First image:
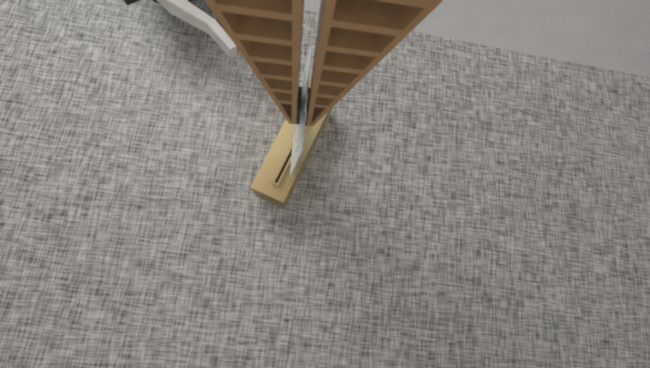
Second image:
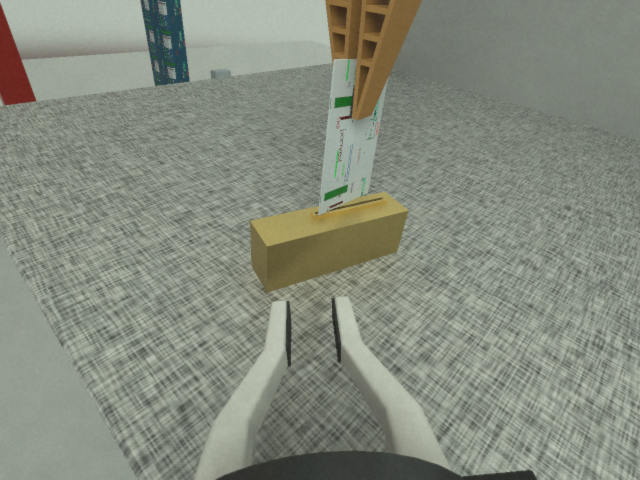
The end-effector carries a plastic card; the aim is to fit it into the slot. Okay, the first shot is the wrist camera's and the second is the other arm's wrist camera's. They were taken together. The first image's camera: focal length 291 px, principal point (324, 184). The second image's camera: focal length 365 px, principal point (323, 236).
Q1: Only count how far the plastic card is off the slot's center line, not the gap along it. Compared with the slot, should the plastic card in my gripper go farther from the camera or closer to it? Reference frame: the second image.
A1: It should go farther from the camera.
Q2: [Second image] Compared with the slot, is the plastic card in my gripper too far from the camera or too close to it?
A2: It's too close to the camera.
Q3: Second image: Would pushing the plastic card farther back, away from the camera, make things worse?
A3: No
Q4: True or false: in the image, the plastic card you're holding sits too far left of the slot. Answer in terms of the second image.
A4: True
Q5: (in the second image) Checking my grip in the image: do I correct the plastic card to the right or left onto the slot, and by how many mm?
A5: Right, 4.1 mm
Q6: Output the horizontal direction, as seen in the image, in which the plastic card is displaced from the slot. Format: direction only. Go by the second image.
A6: left
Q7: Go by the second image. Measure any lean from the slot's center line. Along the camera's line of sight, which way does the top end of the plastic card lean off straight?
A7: Away from the camera
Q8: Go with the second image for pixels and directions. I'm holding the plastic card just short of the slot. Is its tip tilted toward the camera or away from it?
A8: Toward the camera.
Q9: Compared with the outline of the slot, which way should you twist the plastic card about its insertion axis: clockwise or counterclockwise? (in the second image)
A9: Twist it clockwise.
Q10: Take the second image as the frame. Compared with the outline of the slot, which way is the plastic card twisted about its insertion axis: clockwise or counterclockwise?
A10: It's twisted counterclockwise.
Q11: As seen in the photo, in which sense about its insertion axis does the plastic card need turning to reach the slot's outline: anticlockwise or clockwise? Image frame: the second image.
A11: clockwise
